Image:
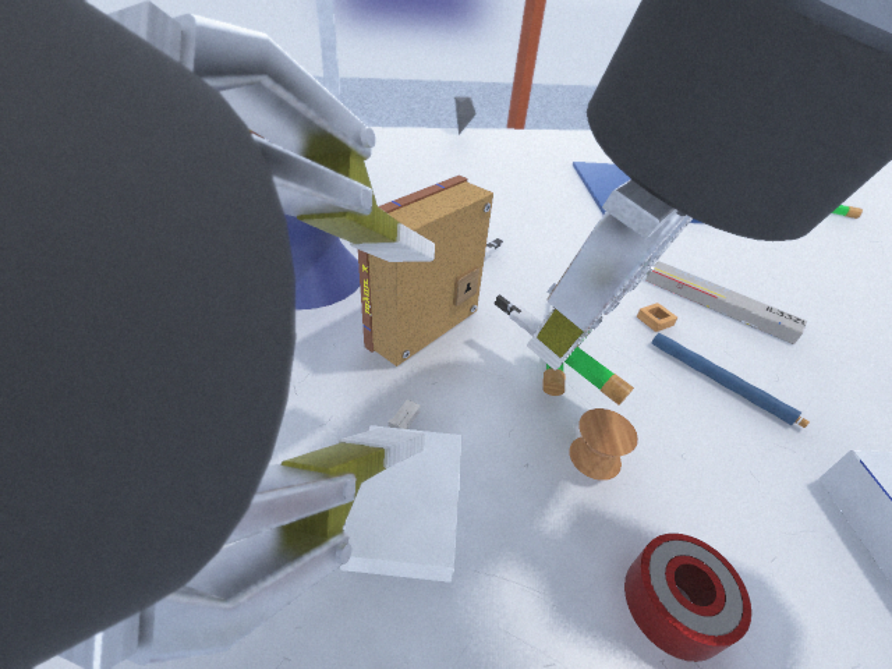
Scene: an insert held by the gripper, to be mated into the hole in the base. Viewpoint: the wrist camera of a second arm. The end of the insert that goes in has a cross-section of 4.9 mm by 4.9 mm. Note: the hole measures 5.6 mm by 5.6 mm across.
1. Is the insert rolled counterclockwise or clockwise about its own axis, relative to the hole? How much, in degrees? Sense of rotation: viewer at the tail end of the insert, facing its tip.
Can't tell exactly from this view: somewhere between 19.0° clockwise and 47.0° counterclockwise. A closer look or another angle would help.
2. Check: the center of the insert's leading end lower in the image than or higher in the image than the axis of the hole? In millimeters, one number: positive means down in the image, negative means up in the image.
-2
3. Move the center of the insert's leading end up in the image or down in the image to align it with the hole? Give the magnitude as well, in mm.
Down, 2 mm
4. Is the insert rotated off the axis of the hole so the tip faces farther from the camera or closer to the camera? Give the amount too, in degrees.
Closer, 1.5°
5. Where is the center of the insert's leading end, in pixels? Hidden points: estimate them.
(497, 298)
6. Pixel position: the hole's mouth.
(468, 287)
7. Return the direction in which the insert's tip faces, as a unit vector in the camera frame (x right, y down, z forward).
[-0.69, -0.59, 0.42]
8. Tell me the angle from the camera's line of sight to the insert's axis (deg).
67.3°
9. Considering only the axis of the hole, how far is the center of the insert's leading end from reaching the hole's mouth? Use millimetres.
17 mm
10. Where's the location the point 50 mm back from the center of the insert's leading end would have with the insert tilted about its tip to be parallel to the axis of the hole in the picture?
(586, 346)
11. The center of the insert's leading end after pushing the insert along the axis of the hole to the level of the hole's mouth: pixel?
(470, 283)
